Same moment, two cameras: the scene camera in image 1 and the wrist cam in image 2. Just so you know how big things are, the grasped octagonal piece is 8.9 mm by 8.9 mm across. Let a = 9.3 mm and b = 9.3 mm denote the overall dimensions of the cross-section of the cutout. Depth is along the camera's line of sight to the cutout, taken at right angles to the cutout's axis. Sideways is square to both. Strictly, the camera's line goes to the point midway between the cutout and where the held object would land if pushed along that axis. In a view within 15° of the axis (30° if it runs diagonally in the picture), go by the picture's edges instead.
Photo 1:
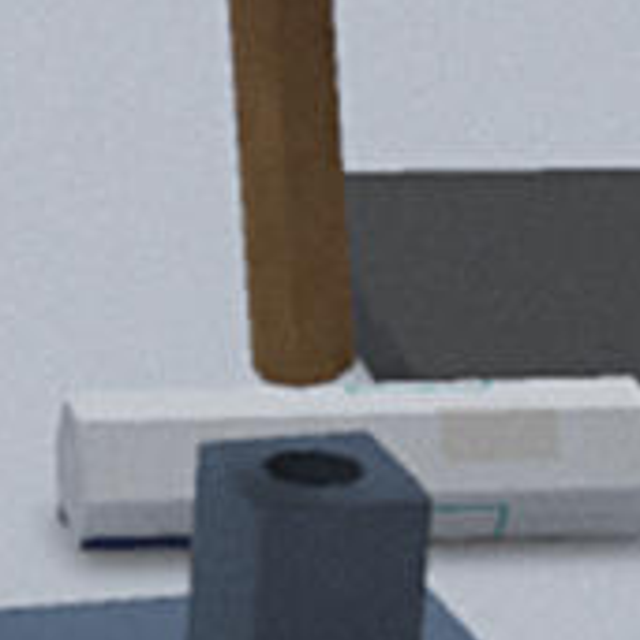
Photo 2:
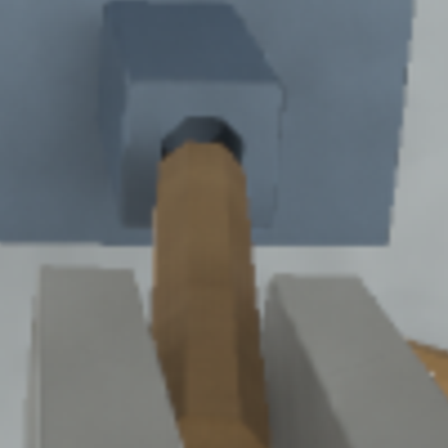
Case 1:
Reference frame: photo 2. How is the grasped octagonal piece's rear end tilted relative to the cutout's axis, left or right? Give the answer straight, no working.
left
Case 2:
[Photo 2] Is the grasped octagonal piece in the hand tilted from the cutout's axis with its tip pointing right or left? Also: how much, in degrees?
right, 6°
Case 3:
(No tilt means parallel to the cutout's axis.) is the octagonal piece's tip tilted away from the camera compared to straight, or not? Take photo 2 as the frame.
yes
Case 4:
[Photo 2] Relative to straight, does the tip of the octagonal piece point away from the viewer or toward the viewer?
away
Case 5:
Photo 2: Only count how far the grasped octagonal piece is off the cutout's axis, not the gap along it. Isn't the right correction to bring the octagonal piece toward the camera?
No
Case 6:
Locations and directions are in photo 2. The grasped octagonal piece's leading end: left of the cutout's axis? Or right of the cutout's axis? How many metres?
left, 0.0011 m
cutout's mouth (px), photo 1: (314, 468)
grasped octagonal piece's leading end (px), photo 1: (303, 371)
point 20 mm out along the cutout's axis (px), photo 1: (327, 267)
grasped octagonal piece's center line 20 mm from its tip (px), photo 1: (291, 171)
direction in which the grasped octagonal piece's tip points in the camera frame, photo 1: [0.10, 0.93, 0.36]
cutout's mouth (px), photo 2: (201, 156)
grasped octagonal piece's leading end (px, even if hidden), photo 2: (200, 181)
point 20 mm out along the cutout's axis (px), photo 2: (228, 224)
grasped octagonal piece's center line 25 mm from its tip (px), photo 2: (202, 277)
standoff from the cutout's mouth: 0.0095 m
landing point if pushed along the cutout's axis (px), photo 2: (189, 151)
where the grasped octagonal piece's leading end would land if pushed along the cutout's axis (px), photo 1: (297, 466)
